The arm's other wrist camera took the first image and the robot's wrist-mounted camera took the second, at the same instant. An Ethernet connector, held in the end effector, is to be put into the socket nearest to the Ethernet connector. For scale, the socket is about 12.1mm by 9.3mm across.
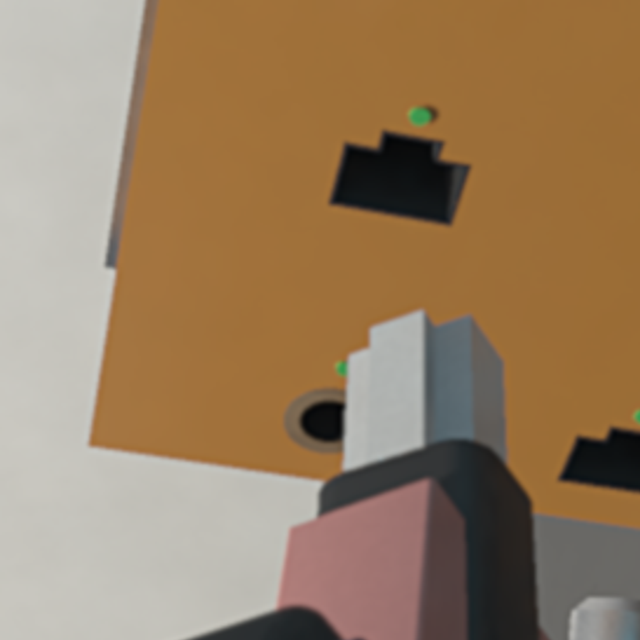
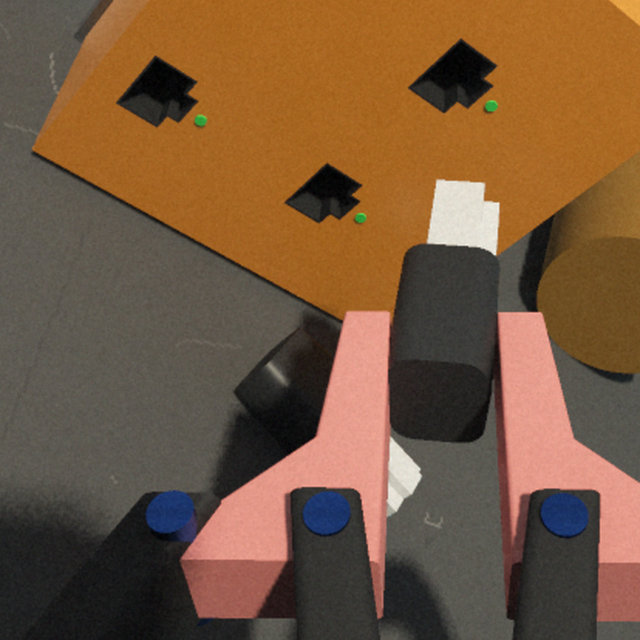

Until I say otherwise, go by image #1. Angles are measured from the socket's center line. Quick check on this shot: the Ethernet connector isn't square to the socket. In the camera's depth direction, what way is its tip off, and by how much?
Toward the camera, 5.7°
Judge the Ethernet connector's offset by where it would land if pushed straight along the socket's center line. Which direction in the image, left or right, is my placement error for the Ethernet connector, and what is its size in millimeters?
Right, 1.9 mm
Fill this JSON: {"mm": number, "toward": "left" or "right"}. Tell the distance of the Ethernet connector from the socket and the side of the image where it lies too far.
{"mm": 1.9, "toward": "right"}
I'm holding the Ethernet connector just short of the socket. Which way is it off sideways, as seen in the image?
Right.
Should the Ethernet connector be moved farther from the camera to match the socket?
Yes
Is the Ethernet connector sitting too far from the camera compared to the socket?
No
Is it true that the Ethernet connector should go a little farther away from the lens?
Yes
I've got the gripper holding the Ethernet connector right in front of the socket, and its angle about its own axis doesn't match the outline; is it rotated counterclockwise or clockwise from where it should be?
It's rotated 40.8° counterclockwise from where it should be.
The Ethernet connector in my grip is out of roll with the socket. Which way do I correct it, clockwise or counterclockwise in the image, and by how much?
Clockwise, by 40.8°.
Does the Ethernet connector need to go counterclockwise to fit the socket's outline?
No
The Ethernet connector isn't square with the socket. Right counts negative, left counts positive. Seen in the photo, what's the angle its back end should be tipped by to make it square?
-2.1°
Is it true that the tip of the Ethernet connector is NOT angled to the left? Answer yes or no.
yes
